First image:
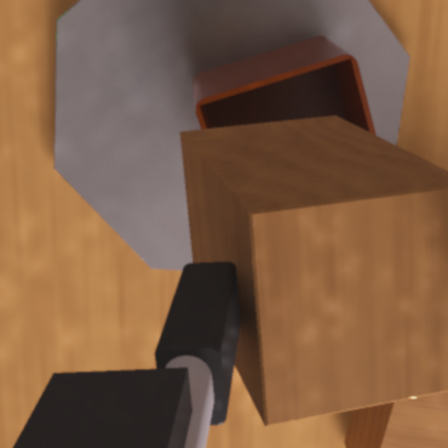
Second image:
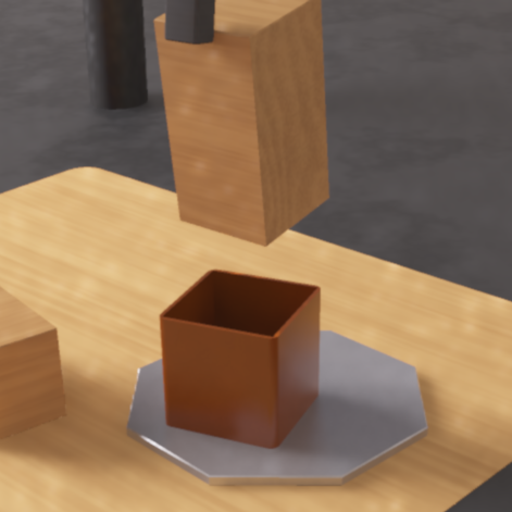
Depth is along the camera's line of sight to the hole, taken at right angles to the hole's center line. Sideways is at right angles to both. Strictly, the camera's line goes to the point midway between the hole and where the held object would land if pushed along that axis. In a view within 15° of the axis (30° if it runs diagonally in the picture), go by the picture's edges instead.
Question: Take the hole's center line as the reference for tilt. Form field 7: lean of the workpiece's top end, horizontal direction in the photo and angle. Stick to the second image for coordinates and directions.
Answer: Left, 4°
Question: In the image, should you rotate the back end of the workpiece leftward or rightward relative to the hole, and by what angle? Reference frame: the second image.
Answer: Rightward, 4°
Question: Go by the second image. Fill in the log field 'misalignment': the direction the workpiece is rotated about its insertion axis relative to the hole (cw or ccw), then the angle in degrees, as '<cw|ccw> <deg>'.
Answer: cw 13
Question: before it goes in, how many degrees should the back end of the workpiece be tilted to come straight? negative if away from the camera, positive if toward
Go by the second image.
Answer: -8°
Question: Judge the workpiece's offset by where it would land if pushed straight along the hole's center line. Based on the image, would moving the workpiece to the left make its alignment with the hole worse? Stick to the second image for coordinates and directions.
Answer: No
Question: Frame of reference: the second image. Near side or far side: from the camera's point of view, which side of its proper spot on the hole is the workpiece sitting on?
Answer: Far side
